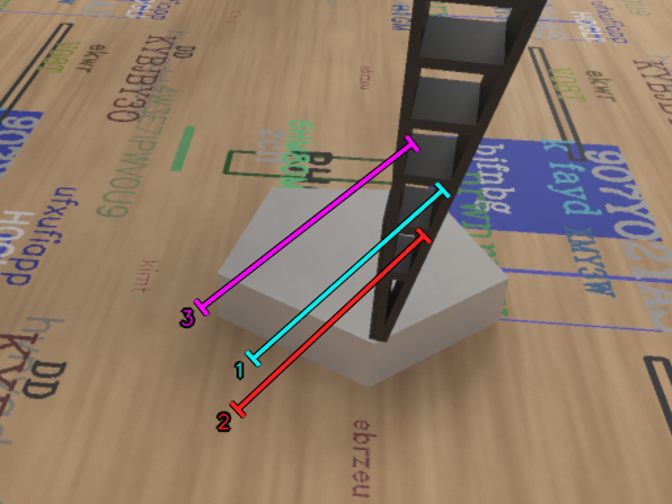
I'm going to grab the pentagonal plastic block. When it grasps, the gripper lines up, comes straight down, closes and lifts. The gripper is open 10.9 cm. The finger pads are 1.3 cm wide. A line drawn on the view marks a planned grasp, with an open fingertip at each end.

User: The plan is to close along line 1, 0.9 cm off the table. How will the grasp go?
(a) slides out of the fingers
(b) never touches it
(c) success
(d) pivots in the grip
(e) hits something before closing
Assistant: c
